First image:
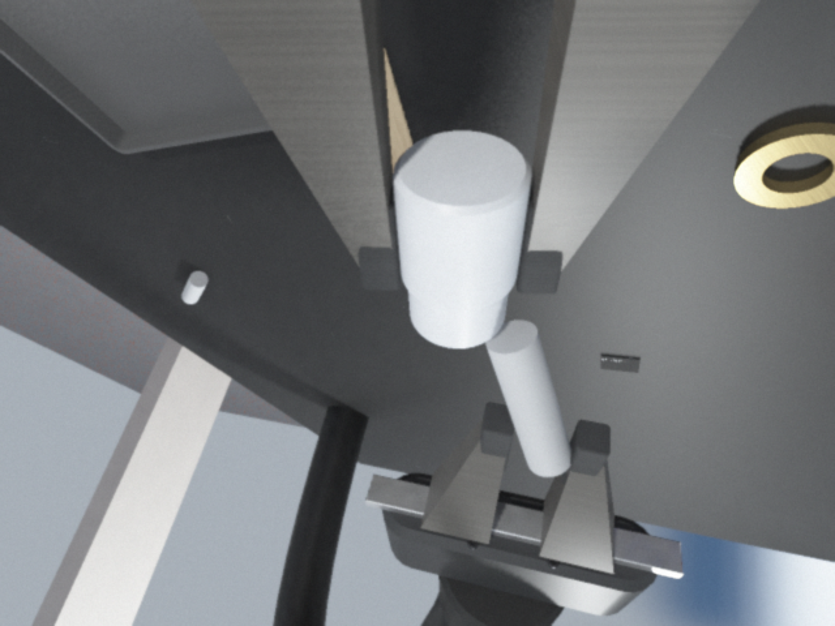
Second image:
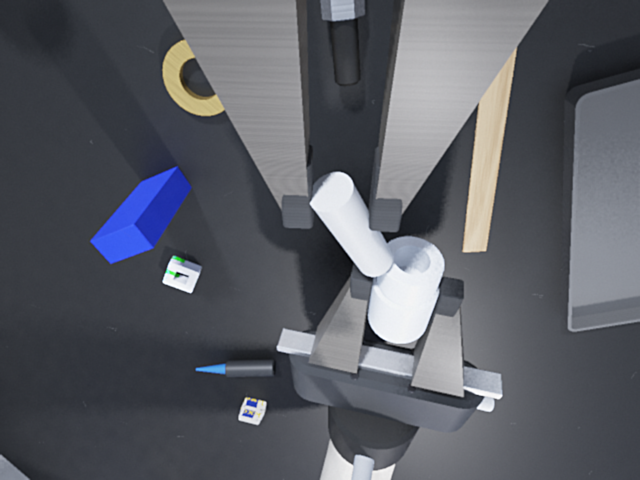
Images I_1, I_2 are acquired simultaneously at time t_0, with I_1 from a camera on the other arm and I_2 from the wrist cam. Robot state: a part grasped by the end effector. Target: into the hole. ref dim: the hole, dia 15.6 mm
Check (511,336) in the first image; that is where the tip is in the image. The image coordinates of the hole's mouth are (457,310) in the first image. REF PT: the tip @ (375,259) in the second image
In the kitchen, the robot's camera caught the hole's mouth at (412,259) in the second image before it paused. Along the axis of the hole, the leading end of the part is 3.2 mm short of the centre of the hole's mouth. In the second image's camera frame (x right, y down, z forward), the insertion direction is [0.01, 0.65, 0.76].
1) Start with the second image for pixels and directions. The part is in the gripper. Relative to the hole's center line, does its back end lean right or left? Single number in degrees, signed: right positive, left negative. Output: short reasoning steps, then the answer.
Tip at (375,259)
50 mm back along its center line: (332,194)
If it were straight, that would be at (389,164)
The difference has a component of 48.0 px left
At about 3.13 px/mm, that's 48.0 / 3.13 = 15.3 mm
Its back end leans asin(15.3 / 50) = 18° that way, so its tip points right
Final answer: -18
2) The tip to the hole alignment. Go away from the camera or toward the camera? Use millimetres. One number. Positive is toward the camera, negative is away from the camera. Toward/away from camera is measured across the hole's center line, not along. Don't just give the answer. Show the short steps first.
The second image: tip at (375,259), hole at (412,259)
The first image: tip at (511,336), hole at (457,310)
Let g be the gap along the axis, d the offset away from the second image's camera, and s the offset to the right in the second image
s ≈ -14.8 mm
In the second image it looks -3.9 mm out along the axis: 0.64 g + 0.77 d + 0.05 s = -3.9
In the first image it looks 6.7 mm out along the axis: 0.64 g - 0.76 d + 0.03 s = 6.7
Solving: g = 3.2 mm, d = -6.7 mm
Final answer: -6.7
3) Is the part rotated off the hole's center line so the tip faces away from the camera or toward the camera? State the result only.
Away
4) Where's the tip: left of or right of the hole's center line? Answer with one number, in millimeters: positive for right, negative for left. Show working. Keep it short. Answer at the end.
Tip at (375,259), hole at (412,259)
Gap along the axis ≈ 3.2 mm
Pushed straight in, it lands at (374,264)
Its miss has a component of 35.8 px left
Scale that way ≈ 2.42 px/mm
Offset = 35.8 / 2.42 = 14.8 mm
Final answer: -14.8
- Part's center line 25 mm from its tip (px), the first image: (531,400)
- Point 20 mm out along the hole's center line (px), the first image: (456,352)
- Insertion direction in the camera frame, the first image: [-0.04, -0.64, -0.77]
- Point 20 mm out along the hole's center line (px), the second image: (420,227)
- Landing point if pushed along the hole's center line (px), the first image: (512,329)
